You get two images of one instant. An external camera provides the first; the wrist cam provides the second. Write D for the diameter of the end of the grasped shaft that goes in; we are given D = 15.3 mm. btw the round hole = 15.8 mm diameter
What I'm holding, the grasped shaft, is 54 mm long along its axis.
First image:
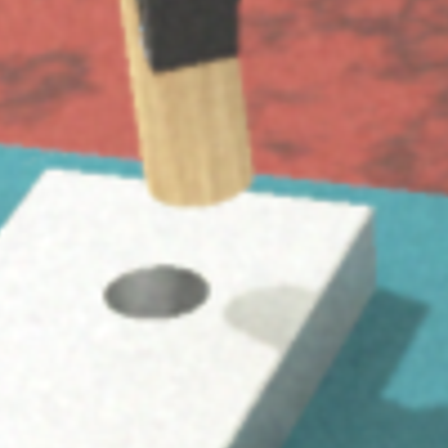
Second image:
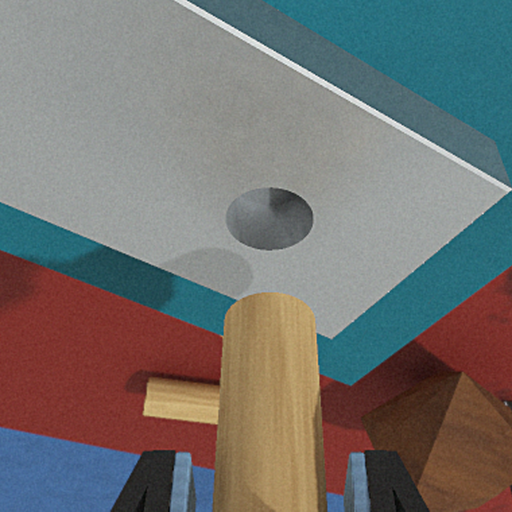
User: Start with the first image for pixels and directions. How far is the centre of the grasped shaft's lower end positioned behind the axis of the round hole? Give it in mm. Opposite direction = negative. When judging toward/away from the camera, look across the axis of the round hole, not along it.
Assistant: +1.7
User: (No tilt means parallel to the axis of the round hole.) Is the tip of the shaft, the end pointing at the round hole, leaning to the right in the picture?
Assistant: Yes
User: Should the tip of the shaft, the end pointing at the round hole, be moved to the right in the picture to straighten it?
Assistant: No
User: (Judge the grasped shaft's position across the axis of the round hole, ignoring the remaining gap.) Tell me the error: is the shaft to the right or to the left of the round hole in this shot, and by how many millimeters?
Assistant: To the right, 7.3 millimeters
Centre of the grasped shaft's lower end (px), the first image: (199, 181)
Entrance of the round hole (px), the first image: (157, 292)
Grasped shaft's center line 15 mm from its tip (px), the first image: (187, 90)
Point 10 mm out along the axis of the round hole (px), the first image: (152, 233)
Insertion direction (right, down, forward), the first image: [0.02, 0.87, 0.49]
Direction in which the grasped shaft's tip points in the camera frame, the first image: [0.07, 0.87, 0.50]
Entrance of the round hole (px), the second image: (269, 220)
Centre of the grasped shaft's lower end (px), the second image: (269, 323)
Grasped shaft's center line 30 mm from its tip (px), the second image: (269, 496)
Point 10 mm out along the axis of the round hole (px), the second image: (269, 262)
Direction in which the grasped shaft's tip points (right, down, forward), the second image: [0.00, -0.63, 0.77]
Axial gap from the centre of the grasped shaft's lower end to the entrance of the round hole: 17.0 mm
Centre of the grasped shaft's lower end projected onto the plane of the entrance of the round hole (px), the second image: (270, 248)
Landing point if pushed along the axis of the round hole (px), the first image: (207, 282)
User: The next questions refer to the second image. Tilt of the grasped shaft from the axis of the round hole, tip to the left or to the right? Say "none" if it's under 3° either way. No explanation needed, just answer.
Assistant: none
